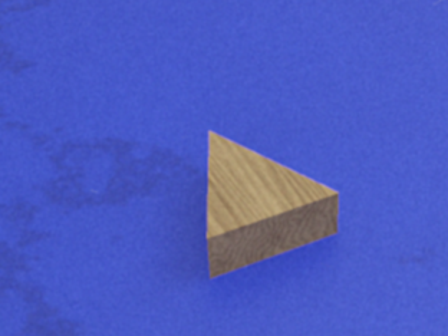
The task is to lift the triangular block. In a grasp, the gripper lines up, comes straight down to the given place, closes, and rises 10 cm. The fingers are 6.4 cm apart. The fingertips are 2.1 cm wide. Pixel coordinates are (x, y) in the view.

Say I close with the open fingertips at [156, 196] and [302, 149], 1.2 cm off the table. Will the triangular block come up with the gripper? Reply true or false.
true
